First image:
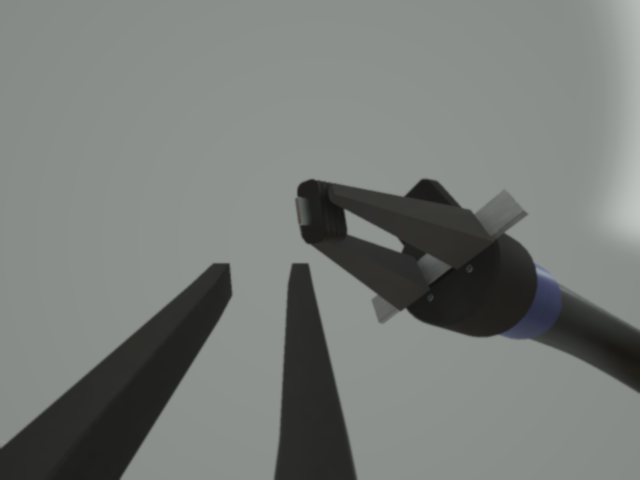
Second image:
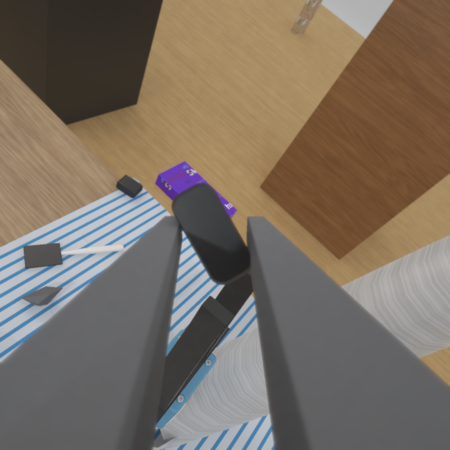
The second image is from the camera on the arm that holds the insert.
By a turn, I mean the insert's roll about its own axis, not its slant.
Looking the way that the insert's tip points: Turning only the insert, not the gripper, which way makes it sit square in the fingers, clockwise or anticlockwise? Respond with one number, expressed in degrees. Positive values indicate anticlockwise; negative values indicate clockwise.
-30
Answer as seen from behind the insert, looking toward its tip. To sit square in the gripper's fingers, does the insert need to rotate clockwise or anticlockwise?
Clockwise
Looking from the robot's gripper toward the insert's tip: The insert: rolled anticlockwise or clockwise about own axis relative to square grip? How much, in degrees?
Anticlockwise, 30 degrees
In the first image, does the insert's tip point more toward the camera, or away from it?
Toward
